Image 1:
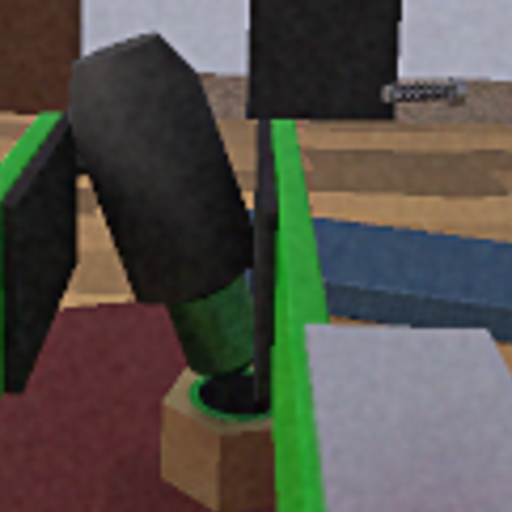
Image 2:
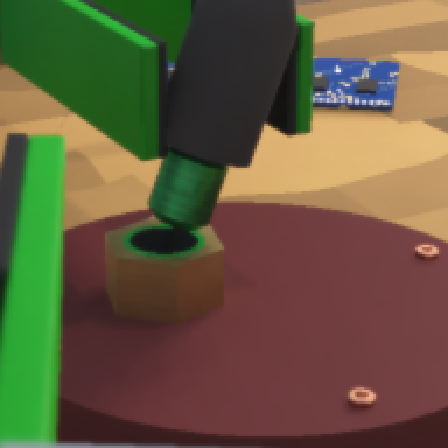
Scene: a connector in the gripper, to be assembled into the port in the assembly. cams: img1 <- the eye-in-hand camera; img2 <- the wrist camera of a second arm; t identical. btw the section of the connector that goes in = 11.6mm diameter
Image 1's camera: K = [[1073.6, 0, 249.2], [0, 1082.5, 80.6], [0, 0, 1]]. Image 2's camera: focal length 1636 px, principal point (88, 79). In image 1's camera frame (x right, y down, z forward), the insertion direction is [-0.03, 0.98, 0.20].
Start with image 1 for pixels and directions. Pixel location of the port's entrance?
(242, 393)
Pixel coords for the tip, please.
(232, 363)
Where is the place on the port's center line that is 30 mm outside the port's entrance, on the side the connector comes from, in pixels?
(248, 182)
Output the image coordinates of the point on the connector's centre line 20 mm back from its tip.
(183, 231)
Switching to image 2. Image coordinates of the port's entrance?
(164, 240)
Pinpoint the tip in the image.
(175, 222)
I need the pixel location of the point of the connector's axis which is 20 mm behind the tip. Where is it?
(211, 116)
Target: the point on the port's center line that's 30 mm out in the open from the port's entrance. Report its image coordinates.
(163, 80)
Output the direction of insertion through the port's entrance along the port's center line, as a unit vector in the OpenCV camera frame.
[0.02, 0.95, 0.30]
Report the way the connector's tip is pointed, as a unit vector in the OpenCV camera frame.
[-0.31, 0.94, 0.15]
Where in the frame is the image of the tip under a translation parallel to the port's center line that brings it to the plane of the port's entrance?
(175, 241)
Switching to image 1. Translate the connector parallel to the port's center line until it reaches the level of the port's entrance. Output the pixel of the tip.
(231, 388)
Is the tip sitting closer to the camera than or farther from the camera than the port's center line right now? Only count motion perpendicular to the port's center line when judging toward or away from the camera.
farther
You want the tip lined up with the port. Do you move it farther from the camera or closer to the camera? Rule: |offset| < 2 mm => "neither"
neither
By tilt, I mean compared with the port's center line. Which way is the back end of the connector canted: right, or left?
It's canted left.
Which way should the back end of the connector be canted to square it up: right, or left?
It should be canted right.
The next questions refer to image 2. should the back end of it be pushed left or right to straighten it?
left
